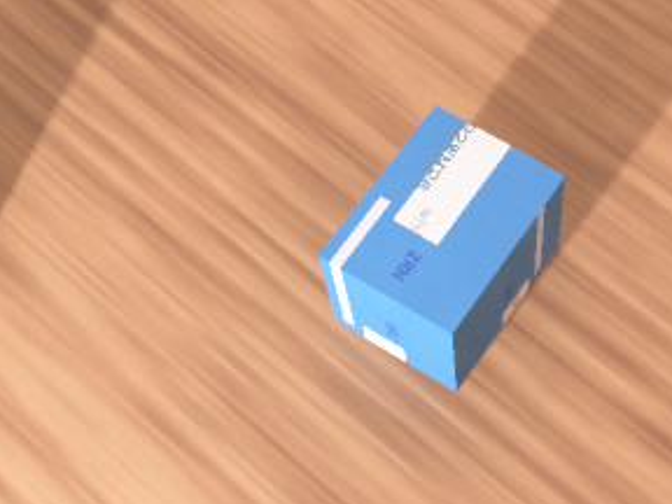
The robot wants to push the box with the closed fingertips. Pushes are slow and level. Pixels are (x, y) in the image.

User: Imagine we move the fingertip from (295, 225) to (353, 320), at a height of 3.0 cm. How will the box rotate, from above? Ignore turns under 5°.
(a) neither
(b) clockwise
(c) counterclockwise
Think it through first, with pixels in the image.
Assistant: In the image, it goes mostly down.
The center of mass is at (446, 250). Projected to the push's height, it's at (445, 241).
The push's line passes left of the center of mass.
Pushing down, left of the center of mass, turns it counterclockwise.
Answer: c
